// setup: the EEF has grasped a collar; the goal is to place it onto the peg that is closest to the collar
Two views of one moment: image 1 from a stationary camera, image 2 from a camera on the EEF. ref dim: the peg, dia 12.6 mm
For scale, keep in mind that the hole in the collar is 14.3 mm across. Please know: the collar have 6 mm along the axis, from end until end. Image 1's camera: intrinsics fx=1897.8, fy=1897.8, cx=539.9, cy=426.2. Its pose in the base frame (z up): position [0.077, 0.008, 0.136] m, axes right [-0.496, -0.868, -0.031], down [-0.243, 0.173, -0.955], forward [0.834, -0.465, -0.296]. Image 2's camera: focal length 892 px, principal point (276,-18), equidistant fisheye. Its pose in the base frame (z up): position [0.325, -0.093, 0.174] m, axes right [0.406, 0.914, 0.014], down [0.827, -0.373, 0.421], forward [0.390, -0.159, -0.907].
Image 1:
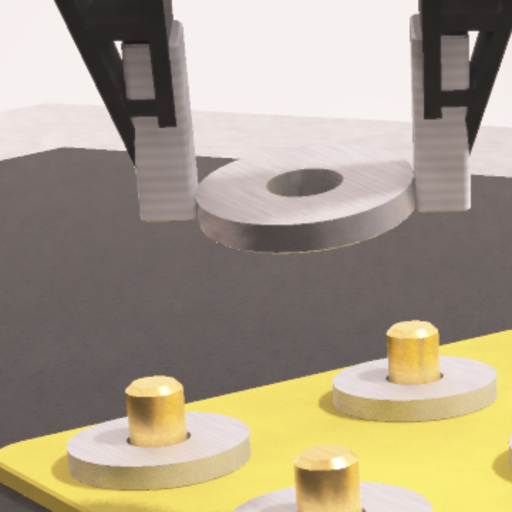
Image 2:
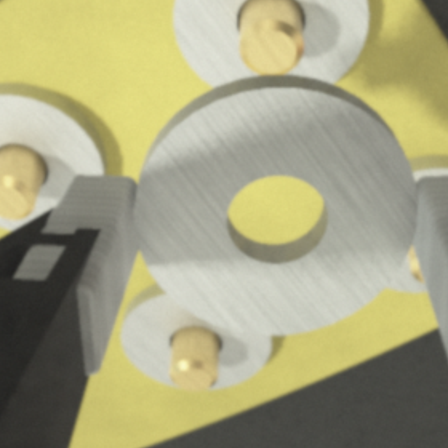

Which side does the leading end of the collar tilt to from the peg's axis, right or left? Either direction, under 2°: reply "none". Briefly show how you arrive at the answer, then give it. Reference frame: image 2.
Leading end at (275,202)
10 mm back along its center line: (279,236)
If it were straight, that would be at (275,247)
The difference has a component of 4.0 px right
At about 7.35 px/mm, that's 4.0 / 7.35 = 0.5 mm
Its back end leans asin(0.5 / 10) = 3° that way, so its leading end points left
Answer: Left
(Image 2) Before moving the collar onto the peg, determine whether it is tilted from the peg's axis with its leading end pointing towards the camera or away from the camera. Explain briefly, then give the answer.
Leading end at (275,202)
10 mm back along its center line: (279,236)
If it were straight, that would be at (275,247)
The difference has a component of 10.4 px towards the camera
At about 5.42 px/mm, that's 10.4 / 5.42 = 1.9 mm
Its back end leans asin(1.9 / 10) = 11° that way, so its leading end points away from the camera
Answer: Away
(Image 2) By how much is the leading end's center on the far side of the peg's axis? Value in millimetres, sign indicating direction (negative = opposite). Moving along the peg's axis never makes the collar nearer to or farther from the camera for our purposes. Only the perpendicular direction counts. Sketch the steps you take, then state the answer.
Image 2: leading end at (275,202), peg at (271,52)
Image 1: leading end at (308,210), peg at (325,452)
Let g be the gap along the axis, d the offset away from image 2's camera, and s the offset to the right in image 2
s ≈ 0.1 mm
In image 2 it looks 22.0 mm out along the axis: 0.49 g + 0.87 d = 22.0
In image 1 it looks 44.9 mm out along the axis: 0.95 g + 0.3 d = 44.9
Solving: g = 47.8 mm, d = -1.6 mm
Answer: -1.6
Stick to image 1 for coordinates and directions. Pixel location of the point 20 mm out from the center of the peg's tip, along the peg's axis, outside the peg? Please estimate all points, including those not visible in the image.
(318,352)
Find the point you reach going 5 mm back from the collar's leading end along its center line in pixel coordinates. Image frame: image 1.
(305,185)
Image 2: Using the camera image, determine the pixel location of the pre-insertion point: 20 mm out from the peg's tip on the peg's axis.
(272,109)
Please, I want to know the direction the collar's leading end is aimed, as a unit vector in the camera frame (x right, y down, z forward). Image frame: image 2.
[-0.06, -0.24, 0.97]
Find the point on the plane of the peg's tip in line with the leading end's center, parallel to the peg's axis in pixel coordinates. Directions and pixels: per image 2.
(271,45)
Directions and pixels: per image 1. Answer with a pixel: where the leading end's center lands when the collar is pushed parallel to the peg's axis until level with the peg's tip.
(325,454)
